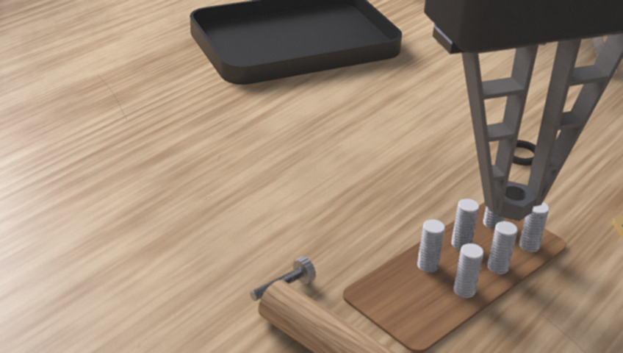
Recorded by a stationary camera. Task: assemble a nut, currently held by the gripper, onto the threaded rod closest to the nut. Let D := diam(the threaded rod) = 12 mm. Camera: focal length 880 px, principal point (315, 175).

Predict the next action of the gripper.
It's lined up and straight, so slide it straight on.

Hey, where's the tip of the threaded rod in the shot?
(506, 227)

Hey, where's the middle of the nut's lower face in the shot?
(510, 208)

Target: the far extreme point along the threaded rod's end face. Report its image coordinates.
(508, 221)

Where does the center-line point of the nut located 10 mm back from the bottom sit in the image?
(514, 193)

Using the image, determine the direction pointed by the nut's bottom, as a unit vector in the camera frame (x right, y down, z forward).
[-0.06, 0.79, 0.62]

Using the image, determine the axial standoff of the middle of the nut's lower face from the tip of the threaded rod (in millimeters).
13

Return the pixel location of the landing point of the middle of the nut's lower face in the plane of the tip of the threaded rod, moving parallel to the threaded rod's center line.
(506, 227)

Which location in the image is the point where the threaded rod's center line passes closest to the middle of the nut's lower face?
(510, 208)
